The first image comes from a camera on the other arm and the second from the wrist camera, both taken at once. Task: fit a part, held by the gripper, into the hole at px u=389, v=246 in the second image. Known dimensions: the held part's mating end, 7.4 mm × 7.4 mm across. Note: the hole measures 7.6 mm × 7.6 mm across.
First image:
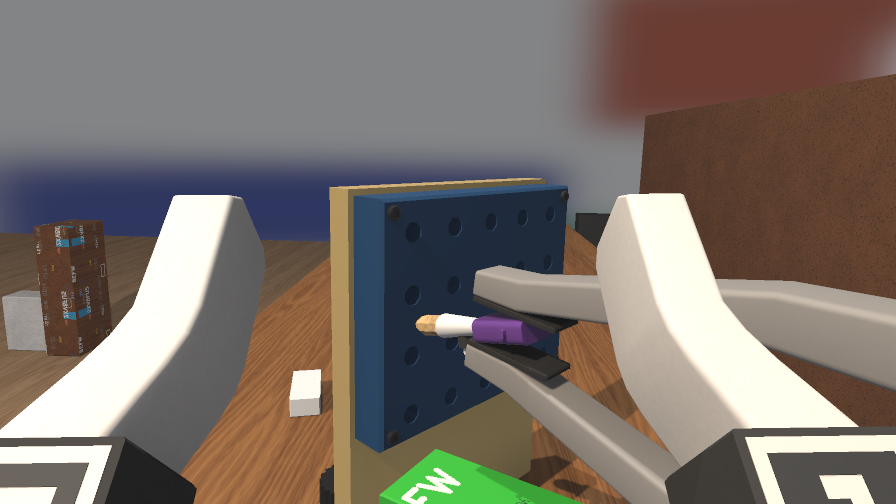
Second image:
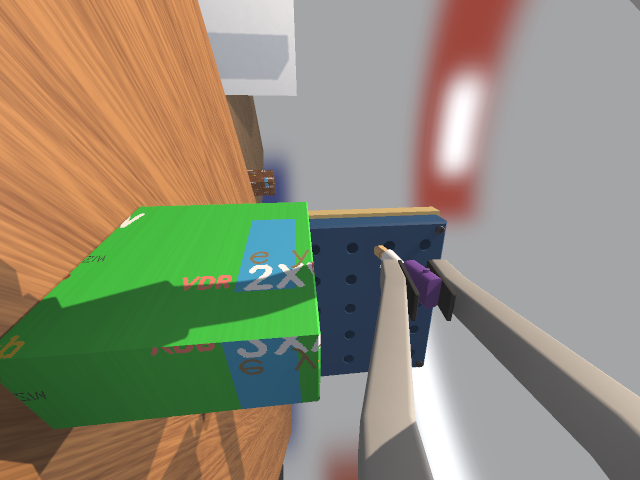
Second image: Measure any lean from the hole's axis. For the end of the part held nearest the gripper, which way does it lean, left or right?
right
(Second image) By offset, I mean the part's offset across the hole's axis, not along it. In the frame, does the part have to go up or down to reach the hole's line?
It has to go down in the frame.
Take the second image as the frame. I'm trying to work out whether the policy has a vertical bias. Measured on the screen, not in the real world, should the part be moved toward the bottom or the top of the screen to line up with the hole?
Bottom
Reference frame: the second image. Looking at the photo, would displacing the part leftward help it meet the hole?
No
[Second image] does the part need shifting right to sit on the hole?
yes
